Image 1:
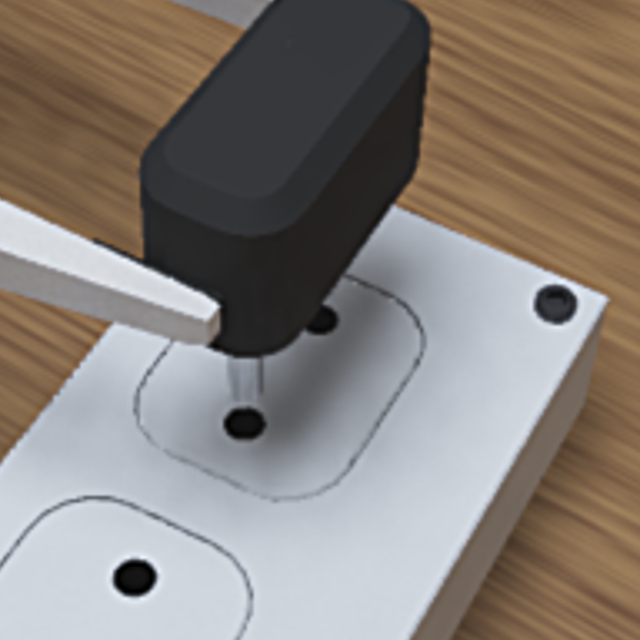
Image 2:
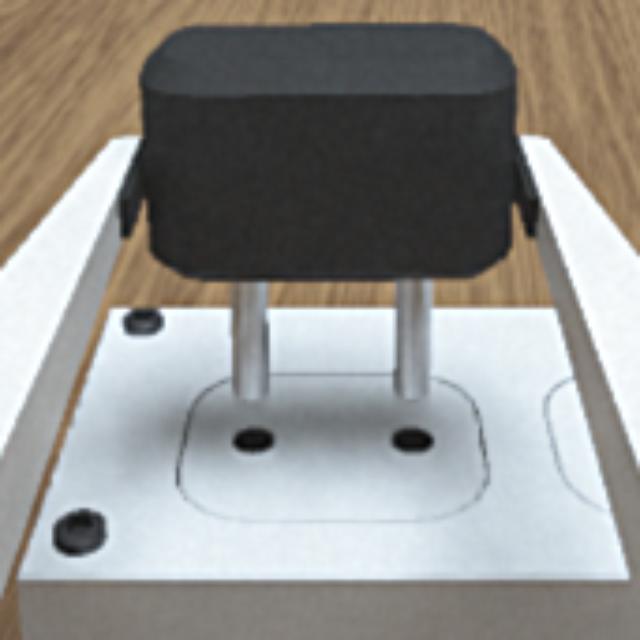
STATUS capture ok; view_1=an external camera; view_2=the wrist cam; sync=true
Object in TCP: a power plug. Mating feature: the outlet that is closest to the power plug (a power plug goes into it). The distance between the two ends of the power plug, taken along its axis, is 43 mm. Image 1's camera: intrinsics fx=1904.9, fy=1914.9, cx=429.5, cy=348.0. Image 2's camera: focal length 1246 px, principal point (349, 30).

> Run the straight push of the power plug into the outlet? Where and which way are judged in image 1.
Yes. It's lined up and straight, so push it straight in.
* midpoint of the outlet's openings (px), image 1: (282, 370)
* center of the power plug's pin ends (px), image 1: (283, 337)
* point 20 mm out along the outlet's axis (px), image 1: (285, 266)
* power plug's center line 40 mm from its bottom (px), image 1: (291, 102)
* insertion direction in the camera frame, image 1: [-0.08, 0.62, 0.78]
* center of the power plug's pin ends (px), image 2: (331, 392)
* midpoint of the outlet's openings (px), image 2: (333, 440)
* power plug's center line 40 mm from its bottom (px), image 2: (329, 71)
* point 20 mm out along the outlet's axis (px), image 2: (332, 291)
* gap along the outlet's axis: 6.6 mm
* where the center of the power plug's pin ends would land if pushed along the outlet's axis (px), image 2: (332, 440)
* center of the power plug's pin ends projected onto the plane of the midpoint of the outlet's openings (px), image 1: (282, 369)
